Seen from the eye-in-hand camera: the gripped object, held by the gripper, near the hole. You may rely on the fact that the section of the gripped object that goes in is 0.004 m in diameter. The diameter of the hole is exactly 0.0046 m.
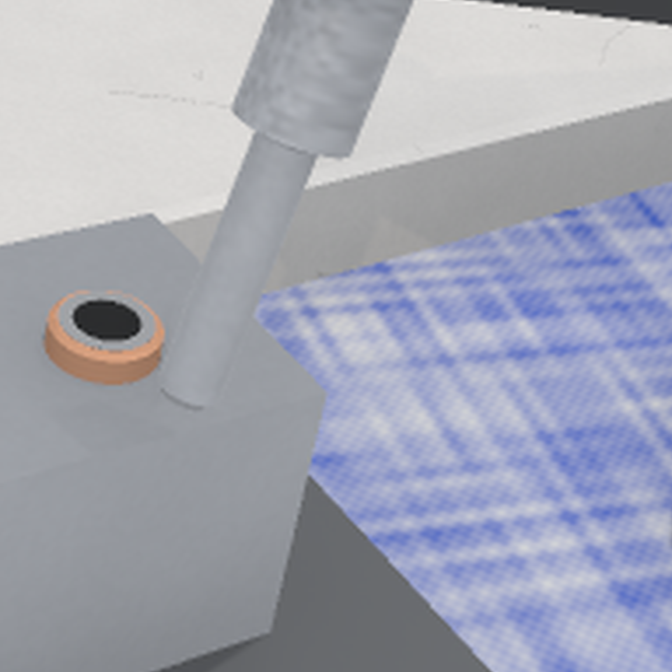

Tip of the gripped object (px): (184, 399)
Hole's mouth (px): (107, 320)
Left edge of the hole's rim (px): (72, 314)
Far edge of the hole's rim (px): (111, 301)
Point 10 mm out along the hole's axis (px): (129, 193)
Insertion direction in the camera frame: [-0.16, 0.86, 0.47]
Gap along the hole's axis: 4 mm
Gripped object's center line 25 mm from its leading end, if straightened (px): (257, 41)
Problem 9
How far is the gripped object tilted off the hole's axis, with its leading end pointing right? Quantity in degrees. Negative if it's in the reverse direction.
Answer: -10
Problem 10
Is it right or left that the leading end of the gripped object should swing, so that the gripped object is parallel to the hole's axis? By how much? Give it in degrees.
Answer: Right, 10°
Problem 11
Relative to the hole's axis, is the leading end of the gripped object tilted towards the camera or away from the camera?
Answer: Towards
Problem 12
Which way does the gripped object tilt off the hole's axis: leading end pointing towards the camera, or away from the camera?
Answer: Towards
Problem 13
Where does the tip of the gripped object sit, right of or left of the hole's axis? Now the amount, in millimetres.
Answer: Right, 6 mm
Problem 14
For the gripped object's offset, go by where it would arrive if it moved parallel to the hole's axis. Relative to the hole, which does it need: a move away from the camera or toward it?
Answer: away
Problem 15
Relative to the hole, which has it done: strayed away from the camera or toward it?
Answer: toward
